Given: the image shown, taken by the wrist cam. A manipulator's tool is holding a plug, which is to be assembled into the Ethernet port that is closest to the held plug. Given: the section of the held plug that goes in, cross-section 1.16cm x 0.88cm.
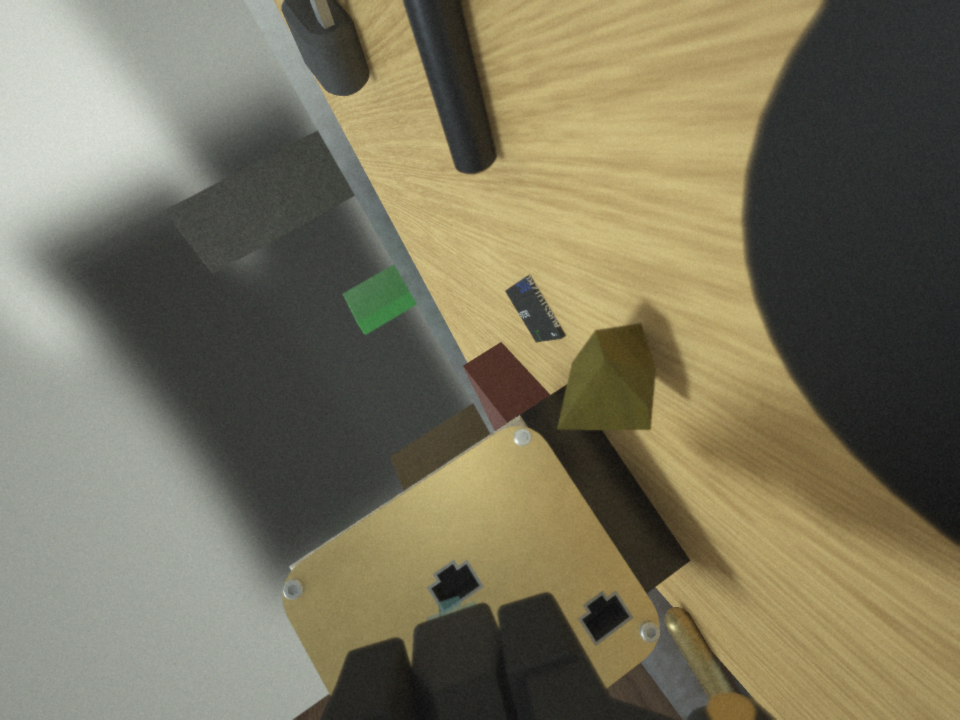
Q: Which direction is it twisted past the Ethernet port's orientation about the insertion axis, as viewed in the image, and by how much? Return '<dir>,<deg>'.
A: clockwise,17

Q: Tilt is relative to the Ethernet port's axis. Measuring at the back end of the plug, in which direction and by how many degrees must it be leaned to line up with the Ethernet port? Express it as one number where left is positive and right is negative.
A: +4°
